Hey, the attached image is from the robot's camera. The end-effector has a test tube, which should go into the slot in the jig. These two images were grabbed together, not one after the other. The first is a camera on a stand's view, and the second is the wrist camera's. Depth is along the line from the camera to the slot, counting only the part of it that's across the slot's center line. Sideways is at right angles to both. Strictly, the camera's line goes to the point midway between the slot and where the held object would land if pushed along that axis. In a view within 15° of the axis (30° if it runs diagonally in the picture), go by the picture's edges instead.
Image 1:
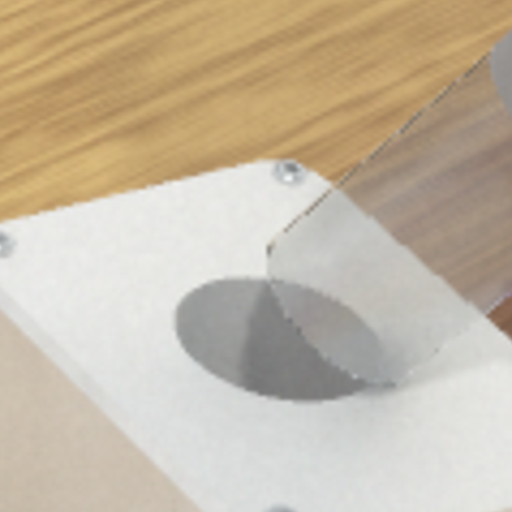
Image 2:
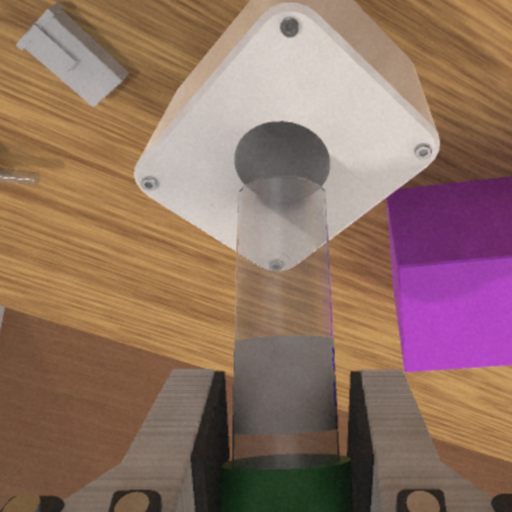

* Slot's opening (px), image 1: [278, 337]
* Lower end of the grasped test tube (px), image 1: [332, 313]
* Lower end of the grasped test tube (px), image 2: [282, 192]
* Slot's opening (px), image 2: [282, 163]
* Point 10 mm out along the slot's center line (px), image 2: [279, 187]
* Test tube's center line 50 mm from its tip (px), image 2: [285, 409]
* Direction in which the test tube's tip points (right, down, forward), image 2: [-0.04, -0.93, 0.35]
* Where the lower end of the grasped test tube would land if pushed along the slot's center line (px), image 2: [283, 180]
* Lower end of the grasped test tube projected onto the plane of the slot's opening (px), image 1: [322, 349]

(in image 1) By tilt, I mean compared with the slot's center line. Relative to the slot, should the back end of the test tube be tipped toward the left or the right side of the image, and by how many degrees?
Toward the left side, 30 degrees

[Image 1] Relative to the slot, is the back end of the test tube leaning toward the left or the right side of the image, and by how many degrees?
Toward the right side, 30 degrees

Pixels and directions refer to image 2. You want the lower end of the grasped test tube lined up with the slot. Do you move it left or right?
Left
